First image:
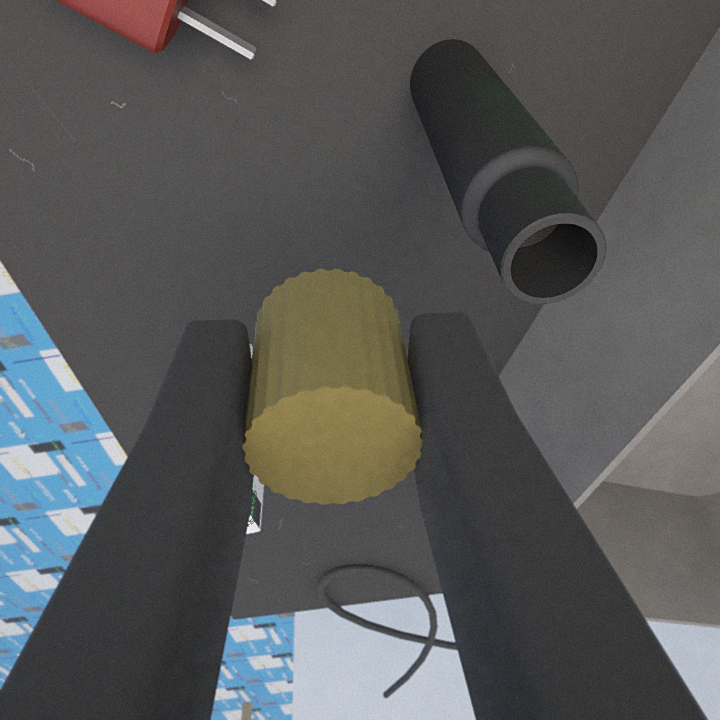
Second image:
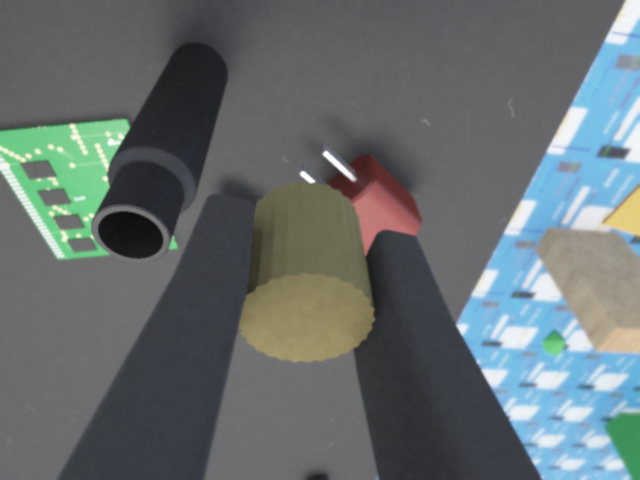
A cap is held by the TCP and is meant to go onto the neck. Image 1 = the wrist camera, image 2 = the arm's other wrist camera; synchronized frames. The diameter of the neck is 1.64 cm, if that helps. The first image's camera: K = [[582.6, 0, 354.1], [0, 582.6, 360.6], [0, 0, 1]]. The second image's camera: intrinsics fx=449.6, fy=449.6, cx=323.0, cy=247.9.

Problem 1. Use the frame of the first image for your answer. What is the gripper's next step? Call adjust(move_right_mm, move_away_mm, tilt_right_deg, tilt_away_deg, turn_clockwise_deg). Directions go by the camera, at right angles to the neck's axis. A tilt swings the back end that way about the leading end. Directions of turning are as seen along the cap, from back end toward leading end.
adjust(37.5, -0.2, 0, 0, 0)
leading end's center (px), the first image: x=328, y=329
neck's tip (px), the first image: x=553, y=262
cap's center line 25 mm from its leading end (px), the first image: x=333, y=444
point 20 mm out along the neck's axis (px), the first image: x=601, y=343
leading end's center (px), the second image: x=304, y=227
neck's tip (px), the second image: x=131, y=236
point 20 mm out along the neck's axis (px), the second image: x=101, y=306
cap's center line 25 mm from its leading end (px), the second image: x=306, y=317
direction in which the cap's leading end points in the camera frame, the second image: [-0.04, -0.66, 0.75]
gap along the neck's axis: 0.3 mm
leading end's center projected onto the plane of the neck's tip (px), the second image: x=304, y=227
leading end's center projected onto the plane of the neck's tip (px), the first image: x=328, y=329
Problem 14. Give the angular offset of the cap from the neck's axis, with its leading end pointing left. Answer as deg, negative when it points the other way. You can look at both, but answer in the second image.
0
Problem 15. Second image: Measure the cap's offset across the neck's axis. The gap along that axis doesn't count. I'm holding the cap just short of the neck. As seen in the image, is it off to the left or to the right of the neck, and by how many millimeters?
To the right, 35.6 mm
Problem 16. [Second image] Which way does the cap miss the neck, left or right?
right
